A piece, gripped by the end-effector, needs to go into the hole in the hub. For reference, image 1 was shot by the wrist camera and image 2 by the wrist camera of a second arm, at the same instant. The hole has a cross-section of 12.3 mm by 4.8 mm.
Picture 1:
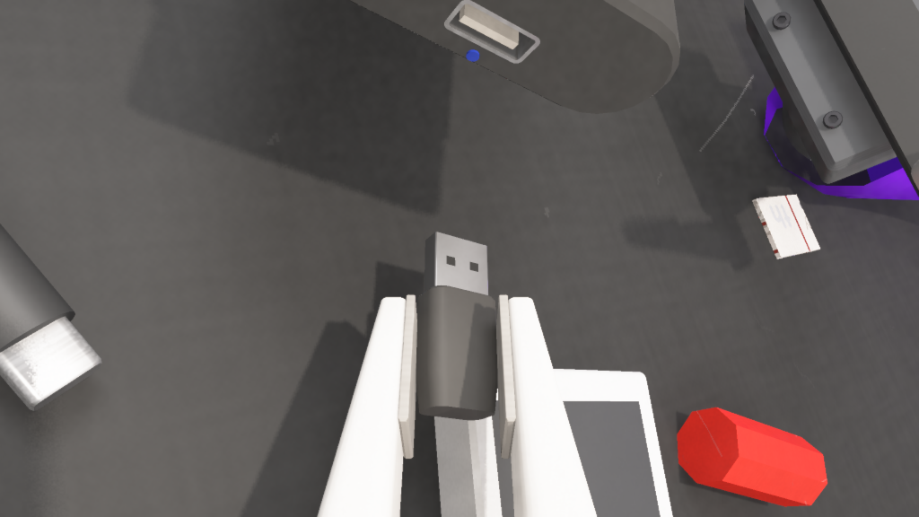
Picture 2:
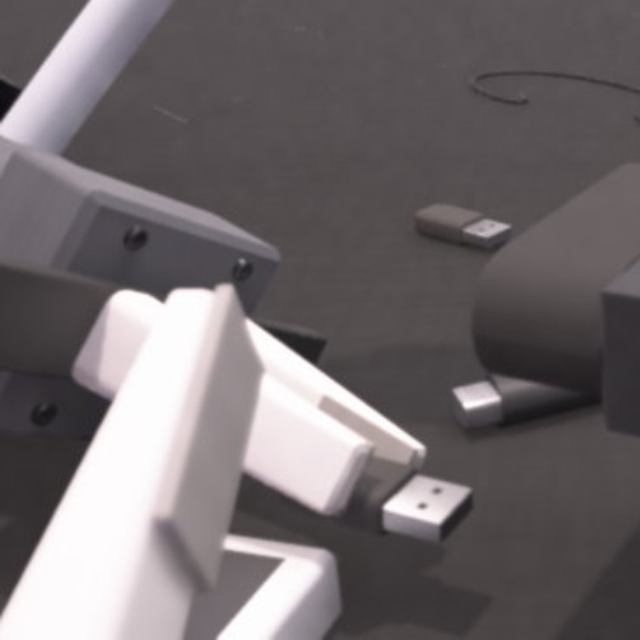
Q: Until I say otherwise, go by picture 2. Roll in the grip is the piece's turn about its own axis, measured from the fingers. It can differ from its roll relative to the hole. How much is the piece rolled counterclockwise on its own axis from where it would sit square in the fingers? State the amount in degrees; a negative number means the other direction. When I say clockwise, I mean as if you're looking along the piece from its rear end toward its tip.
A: -31

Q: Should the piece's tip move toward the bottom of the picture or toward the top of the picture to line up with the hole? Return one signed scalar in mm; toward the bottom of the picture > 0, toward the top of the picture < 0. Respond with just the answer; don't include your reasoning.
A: -43.8

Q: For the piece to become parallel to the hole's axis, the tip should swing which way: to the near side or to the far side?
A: Near side

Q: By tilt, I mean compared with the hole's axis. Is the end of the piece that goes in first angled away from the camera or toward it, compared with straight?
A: away

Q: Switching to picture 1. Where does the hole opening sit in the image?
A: (492, 33)

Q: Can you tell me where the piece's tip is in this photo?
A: (456, 242)

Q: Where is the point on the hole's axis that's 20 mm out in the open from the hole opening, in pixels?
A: (488, 146)

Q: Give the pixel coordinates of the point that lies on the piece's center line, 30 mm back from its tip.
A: (457, 391)

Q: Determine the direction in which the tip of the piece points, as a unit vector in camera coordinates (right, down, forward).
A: [0.00, -0.90, 0.44]

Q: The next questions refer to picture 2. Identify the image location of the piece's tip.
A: (457, 516)

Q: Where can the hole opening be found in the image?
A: (554, 284)

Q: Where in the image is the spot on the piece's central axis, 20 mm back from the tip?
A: (363, 491)

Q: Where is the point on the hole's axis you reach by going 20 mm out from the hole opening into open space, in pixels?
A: (459, 269)

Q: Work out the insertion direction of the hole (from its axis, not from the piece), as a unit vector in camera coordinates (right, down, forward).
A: [0.91, 0.12, -0.40]

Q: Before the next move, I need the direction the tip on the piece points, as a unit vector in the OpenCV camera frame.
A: [0.93, 0.14, -0.35]

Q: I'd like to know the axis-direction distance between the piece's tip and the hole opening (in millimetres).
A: 11.6 mm

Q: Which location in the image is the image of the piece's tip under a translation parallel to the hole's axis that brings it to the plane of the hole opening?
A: (513, 531)

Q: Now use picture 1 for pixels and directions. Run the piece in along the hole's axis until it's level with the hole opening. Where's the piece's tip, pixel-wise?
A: (459, 192)
